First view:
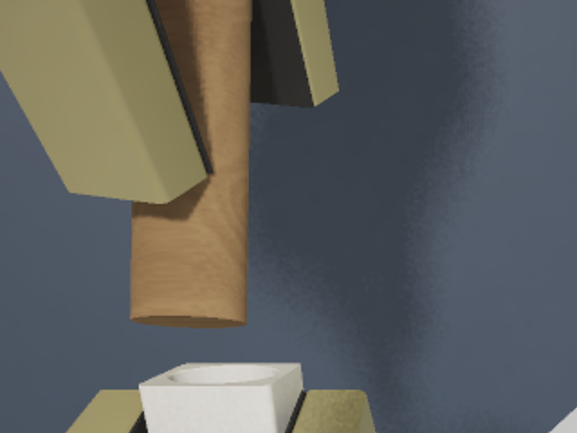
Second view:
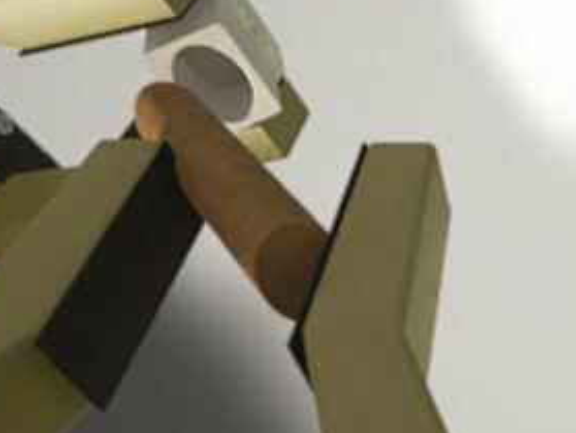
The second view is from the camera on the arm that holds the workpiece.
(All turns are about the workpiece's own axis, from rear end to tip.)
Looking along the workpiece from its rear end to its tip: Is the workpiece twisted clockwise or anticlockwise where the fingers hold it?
Anticlockwise

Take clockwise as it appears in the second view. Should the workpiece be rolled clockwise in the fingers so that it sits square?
Yes

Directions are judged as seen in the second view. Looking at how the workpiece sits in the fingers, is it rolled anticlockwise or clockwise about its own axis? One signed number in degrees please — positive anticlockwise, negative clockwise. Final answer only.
+13
